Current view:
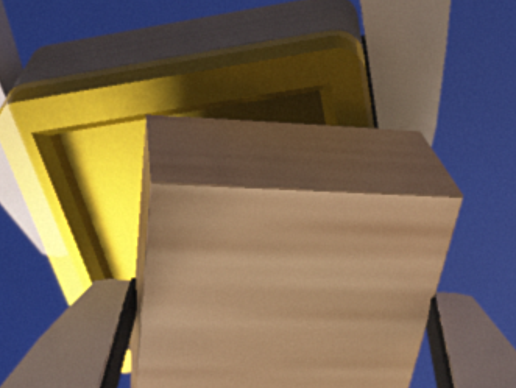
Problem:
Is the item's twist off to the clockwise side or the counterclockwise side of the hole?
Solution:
clockwise

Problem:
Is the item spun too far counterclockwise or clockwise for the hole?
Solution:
Clockwise

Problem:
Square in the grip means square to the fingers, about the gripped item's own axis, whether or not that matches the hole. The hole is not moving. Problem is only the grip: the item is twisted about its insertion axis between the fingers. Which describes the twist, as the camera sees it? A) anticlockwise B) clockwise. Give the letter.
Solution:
B

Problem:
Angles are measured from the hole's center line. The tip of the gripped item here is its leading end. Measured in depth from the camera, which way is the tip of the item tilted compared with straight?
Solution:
Away from the camera

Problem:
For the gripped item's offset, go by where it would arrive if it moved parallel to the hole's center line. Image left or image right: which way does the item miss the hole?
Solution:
Image right

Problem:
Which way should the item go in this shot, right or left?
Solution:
It should go left.

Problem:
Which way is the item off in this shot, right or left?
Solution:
It's off to the right.

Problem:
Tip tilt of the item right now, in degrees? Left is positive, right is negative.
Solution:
+10°

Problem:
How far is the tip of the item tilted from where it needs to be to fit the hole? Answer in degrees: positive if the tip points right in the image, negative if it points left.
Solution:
-10°

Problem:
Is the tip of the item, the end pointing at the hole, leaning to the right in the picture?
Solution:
No

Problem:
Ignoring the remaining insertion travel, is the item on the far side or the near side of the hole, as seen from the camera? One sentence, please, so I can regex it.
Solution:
It is on the near side.

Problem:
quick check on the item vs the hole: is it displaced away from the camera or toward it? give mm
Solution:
toward the camera, 4.5 mm

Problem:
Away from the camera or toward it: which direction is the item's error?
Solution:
Toward the camera.
